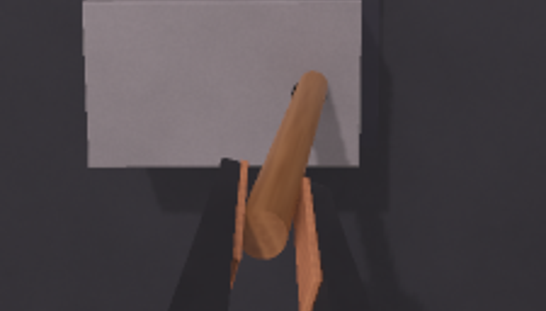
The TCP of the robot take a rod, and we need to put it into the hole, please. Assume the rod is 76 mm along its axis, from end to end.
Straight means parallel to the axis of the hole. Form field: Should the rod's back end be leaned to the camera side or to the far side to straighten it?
The back end should be leaned 3° to the far side.
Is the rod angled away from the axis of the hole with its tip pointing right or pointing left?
Right
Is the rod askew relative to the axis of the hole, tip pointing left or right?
Right
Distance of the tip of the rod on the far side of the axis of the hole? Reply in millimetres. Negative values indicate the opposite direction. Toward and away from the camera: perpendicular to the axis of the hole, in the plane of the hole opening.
-2.4
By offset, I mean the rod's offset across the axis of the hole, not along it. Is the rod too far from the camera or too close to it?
Too close to the camera, by 2.4 mm.
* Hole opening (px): (308, 95)
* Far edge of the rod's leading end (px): (315, 99)
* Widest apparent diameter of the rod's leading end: 29 px
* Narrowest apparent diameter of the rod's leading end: 28 px
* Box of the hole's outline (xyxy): [291, 79, 325, 112]
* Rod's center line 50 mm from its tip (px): (286, 162)
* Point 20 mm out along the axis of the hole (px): (313, 123)
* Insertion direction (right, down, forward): [0.00, -0.16, 0.99]
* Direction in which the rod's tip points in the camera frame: [0.14, -0.14, 0.98]
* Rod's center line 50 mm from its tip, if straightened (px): (330, 169)
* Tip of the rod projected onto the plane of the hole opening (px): (313, 84)
